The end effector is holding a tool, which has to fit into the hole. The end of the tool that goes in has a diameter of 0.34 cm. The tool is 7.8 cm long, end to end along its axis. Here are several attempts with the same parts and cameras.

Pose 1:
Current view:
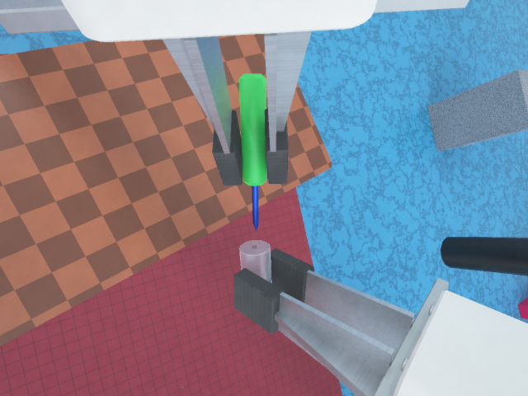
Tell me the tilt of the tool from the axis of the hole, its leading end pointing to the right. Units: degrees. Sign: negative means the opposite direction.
-2

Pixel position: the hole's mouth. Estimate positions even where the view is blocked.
(254, 246)

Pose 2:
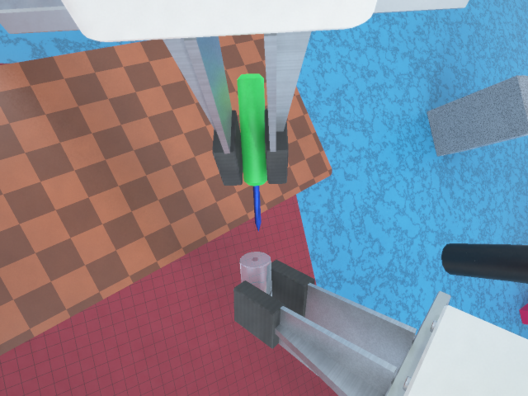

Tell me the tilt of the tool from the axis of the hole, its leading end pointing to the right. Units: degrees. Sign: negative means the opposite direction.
0

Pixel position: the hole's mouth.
(255, 259)

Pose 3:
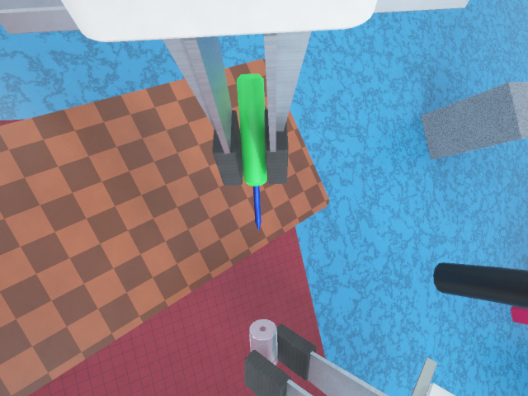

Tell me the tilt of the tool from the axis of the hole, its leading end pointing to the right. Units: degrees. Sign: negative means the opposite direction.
0

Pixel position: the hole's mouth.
(262, 328)

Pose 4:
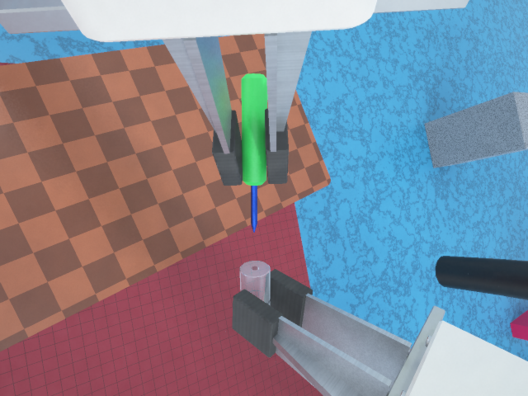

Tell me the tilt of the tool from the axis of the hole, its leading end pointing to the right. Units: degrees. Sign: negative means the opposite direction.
-1

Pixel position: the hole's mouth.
(254, 268)

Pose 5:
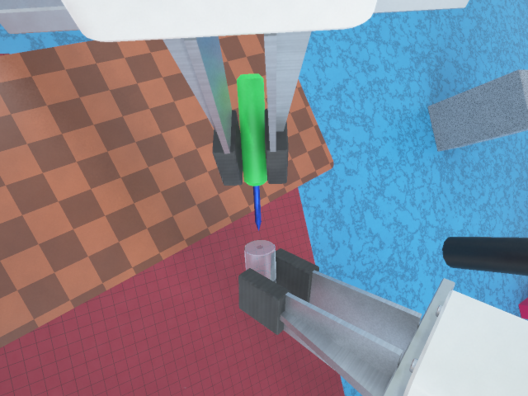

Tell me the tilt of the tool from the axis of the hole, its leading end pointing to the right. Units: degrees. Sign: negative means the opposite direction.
0

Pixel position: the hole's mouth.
(259, 247)

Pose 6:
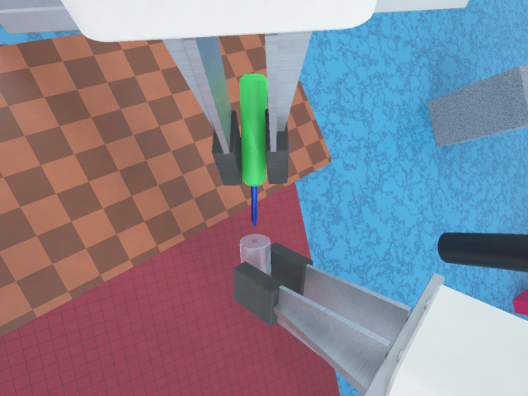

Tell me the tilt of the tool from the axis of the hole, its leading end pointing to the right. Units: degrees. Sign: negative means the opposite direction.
-2

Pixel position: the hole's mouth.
(254, 240)

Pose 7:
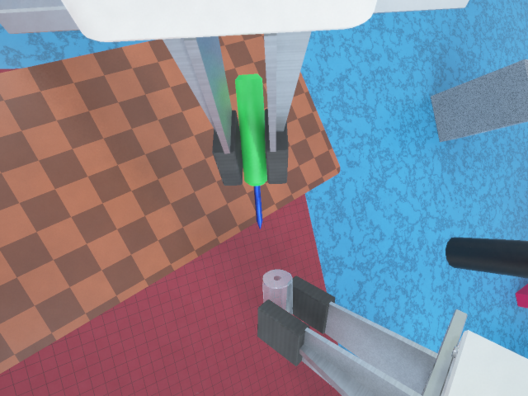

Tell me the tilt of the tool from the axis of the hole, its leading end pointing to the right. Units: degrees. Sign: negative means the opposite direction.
1

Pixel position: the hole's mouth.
(277, 278)

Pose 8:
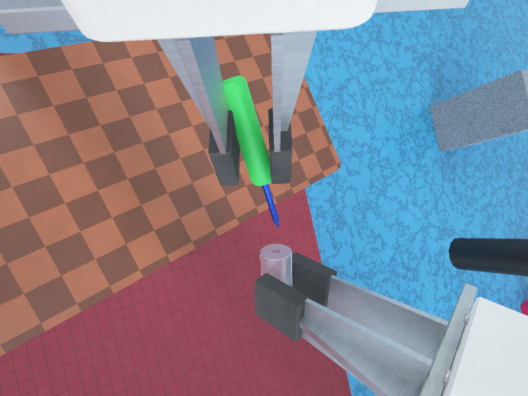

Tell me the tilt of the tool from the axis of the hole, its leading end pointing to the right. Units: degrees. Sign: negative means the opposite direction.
14

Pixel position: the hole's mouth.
(275, 251)
